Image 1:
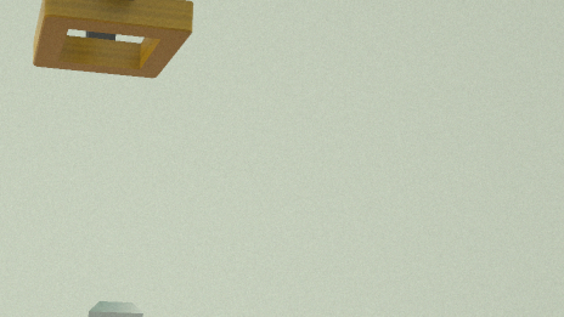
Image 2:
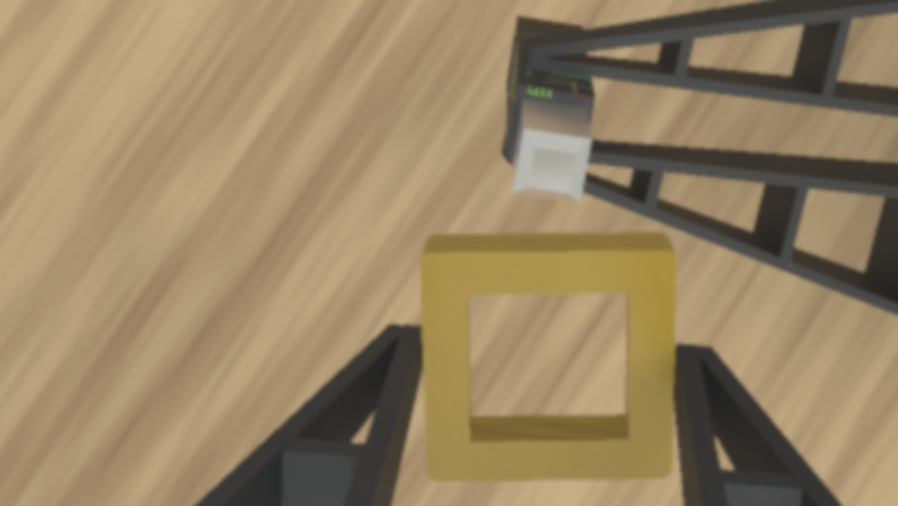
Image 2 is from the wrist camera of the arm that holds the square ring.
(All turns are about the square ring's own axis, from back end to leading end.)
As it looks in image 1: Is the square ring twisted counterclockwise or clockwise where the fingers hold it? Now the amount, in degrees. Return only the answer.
Clockwise, 3.6°
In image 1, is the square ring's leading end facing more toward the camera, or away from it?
Toward
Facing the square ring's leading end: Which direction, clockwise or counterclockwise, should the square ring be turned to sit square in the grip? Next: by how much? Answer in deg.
Counterclockwise, 3.6°
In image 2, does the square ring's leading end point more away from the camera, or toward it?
Away
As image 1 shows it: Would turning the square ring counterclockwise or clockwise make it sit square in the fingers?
Counterclockwise
